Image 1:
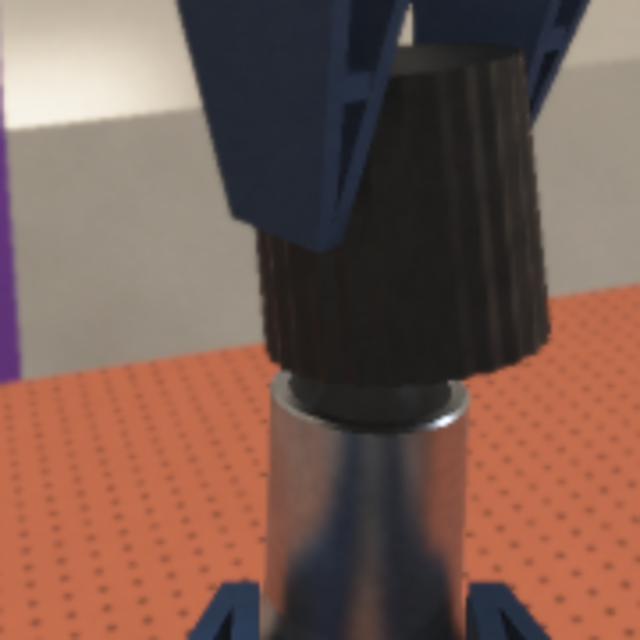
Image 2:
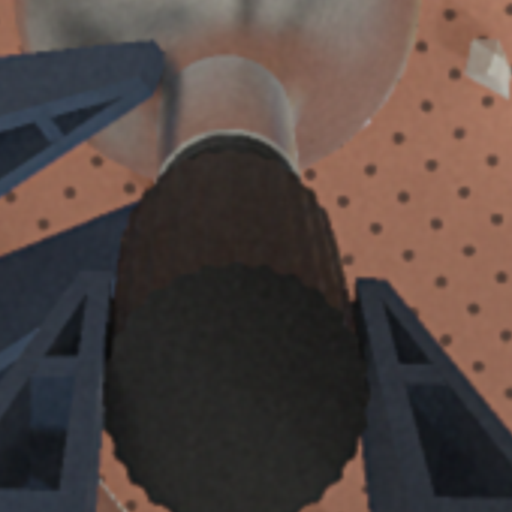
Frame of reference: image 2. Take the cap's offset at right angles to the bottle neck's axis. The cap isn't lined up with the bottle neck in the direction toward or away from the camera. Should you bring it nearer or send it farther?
Nearer
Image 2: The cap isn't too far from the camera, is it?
Yes, it is.
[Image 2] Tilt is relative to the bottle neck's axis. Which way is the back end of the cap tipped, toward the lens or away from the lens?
Toward the lens
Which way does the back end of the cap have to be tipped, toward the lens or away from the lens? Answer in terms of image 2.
Away from the lens
